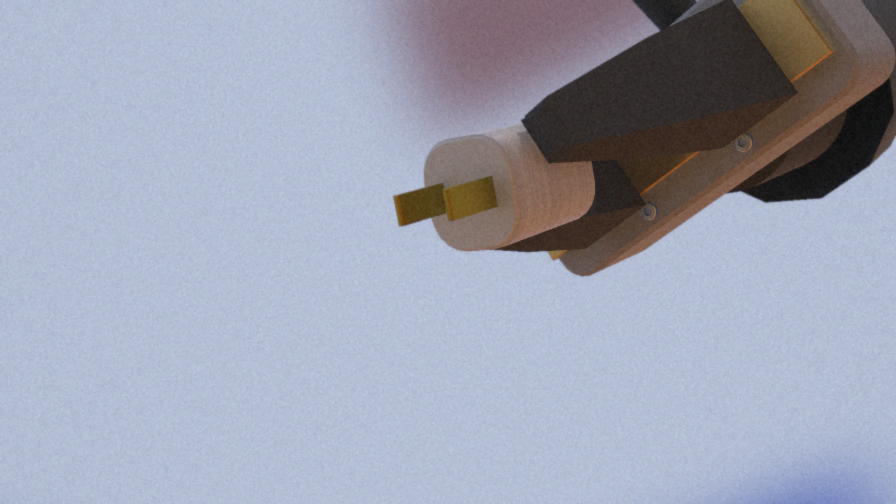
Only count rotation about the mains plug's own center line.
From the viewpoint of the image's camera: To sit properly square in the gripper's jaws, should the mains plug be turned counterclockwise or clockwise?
Counterclockwise
